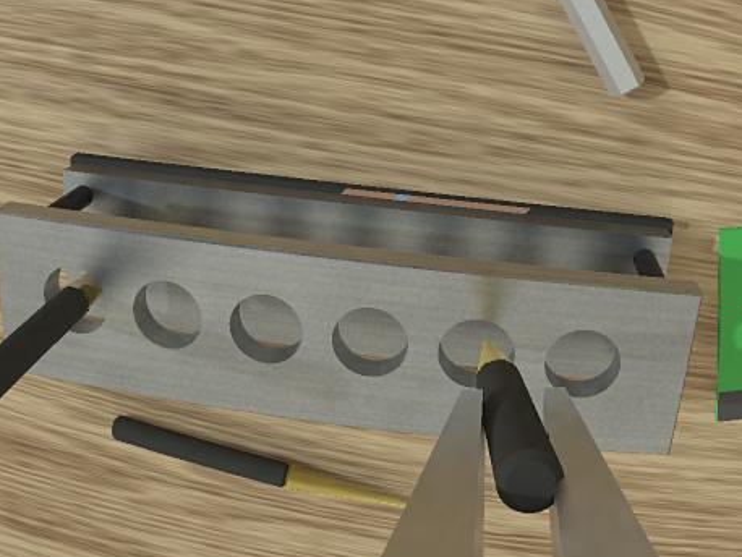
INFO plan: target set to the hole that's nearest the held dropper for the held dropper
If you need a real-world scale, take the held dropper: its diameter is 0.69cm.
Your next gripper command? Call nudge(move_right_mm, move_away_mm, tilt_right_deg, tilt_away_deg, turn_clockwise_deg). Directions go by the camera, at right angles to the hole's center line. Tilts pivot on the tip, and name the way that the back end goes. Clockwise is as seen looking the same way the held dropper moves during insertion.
nudge(-1.9, 2.9, -3, 16, 0)

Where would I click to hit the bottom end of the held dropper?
(487, 343)

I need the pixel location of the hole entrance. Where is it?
(476, 354)

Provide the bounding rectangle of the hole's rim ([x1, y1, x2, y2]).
[437, 319, 515, 388]

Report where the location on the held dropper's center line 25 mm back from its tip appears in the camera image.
(495, 370)

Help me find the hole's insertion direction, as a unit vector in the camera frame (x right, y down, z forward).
[-0.02, -0.25, 0.97]

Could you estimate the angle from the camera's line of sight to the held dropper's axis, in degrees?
10

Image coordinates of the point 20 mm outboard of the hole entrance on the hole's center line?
(473, 406)

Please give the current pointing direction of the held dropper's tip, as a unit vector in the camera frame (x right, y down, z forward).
[-0.09, 0.02, 1.00]

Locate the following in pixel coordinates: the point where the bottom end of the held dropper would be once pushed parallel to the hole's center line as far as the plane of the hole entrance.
(487, 341)

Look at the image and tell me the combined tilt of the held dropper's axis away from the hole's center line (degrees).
16

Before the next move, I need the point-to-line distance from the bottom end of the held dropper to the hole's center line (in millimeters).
3.5
